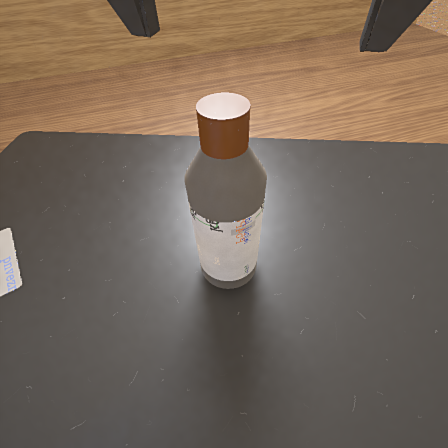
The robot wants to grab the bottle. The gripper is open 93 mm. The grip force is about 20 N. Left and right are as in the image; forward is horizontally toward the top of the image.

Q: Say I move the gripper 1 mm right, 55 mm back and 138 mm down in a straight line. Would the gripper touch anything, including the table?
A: Yes.
